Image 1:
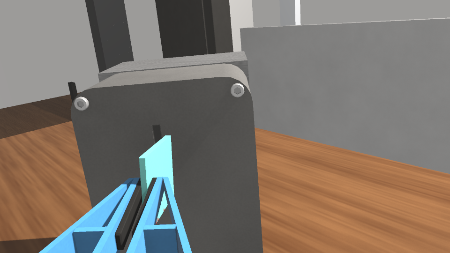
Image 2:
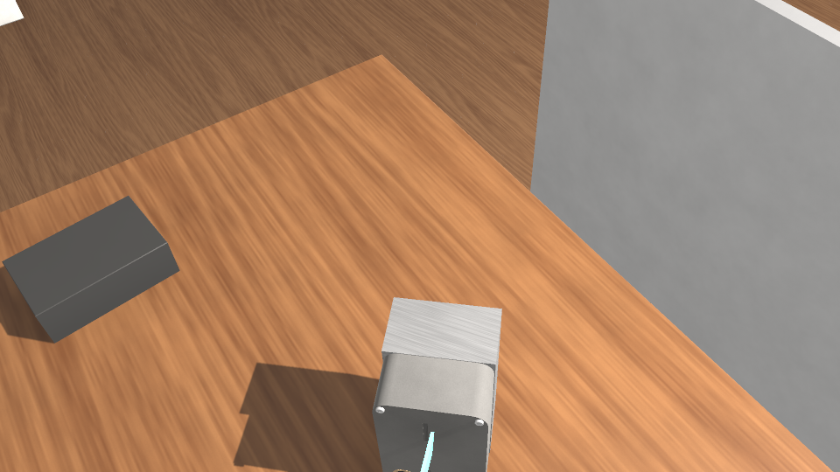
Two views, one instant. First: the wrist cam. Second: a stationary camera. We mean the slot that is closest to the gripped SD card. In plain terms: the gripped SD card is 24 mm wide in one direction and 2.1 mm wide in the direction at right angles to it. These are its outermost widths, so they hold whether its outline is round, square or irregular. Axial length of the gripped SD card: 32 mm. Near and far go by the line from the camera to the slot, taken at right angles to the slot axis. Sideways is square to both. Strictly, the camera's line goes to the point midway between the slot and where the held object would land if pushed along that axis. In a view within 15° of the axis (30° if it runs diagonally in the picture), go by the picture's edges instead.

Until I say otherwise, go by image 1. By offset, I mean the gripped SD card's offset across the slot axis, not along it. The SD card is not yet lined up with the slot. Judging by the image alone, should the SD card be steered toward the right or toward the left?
Toward the left
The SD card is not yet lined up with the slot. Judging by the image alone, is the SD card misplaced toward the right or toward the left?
Toward the right
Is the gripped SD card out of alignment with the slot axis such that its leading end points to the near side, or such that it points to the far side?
Far side
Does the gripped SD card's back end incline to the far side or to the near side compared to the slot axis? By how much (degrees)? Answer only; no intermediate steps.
Near side, 5°
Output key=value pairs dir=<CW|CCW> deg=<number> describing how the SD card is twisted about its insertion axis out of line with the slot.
dir=CW deg=3
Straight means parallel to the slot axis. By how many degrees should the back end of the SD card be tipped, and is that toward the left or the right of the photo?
7°, toward the right.
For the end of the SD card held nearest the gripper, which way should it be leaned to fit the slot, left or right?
right
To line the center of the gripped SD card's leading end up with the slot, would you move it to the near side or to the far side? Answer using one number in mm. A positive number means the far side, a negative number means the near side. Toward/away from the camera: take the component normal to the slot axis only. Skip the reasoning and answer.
-0.5
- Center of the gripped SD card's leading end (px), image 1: [169, 165]
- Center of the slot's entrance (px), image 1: [160, 154]
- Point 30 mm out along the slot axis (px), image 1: [143, 190]
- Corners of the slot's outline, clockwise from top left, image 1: [152, 125], [159, 125], [168, 182], [161, 182]
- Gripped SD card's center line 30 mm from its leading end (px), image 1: [146, 193]
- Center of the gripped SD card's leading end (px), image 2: [431, 442]
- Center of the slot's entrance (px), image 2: [425, 433]
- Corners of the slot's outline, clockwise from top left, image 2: [423, 423], [427, 424], [428, 442], [424, 441]
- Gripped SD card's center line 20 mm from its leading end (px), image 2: [424, 470]
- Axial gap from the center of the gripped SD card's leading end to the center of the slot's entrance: 4.5 mm
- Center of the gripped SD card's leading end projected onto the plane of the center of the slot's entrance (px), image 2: [432, 436]
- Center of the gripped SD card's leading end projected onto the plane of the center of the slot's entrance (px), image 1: [171, 160]
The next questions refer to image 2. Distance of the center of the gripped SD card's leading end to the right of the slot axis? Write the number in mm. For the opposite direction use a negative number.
+4.5
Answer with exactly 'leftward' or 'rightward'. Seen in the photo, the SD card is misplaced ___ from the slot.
rightward
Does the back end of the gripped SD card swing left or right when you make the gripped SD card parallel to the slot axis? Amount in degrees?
Right, 4°
